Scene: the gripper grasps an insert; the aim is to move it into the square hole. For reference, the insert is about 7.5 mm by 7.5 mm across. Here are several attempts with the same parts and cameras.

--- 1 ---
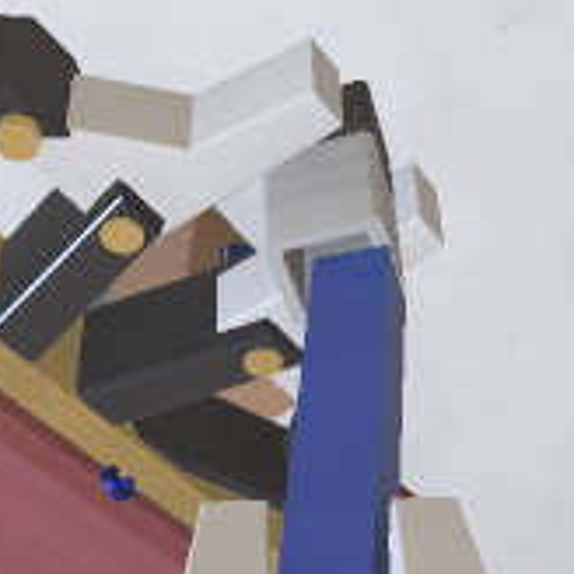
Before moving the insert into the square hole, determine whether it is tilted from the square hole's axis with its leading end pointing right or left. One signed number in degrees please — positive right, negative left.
6
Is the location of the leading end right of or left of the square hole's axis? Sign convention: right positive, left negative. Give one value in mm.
2
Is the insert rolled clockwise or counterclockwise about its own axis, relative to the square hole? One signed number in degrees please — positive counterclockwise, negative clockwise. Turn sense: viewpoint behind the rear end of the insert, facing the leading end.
0
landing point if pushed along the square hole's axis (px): (359,273)
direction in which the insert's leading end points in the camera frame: [0.09, -0.73, 0.68]

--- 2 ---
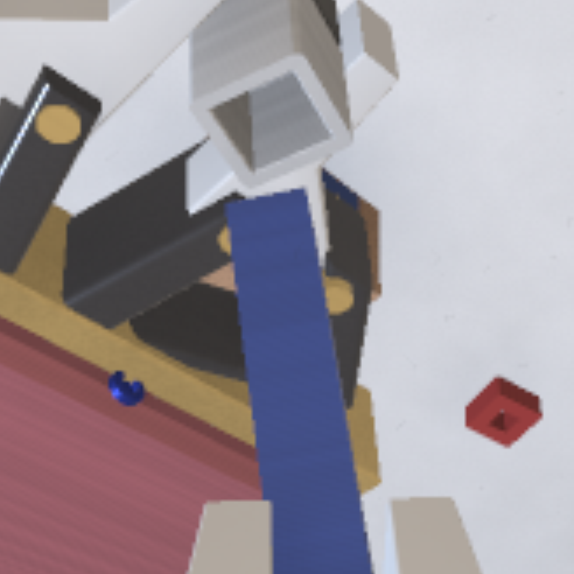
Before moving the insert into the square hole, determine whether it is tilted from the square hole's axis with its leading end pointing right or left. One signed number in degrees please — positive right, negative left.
-4
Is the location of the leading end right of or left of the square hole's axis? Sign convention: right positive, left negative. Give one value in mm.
-1
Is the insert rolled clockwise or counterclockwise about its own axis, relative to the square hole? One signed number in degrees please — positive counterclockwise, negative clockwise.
-18
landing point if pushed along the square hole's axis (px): (268,166)
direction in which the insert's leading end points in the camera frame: [-0.12, -0.86, 0.49]

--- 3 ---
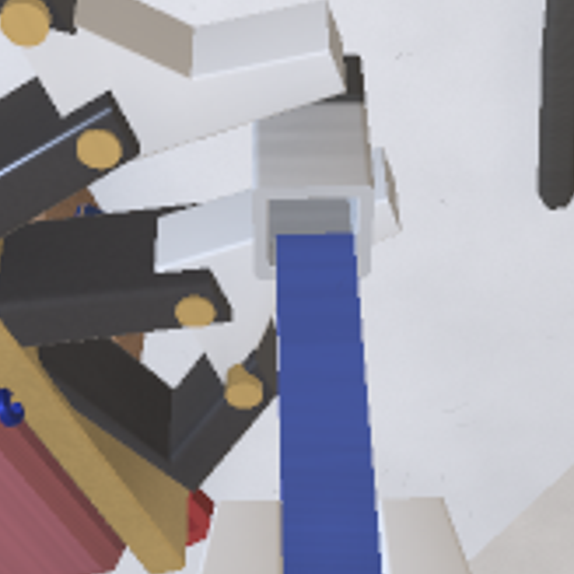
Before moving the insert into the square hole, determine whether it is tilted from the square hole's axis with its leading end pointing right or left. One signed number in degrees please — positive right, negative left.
0
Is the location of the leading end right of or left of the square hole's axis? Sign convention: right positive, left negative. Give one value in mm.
0
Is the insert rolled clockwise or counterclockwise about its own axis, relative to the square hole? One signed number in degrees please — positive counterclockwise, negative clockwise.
0
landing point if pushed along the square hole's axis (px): (312,234)
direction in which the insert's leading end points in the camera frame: [-0.02, -0.77, 0.64]
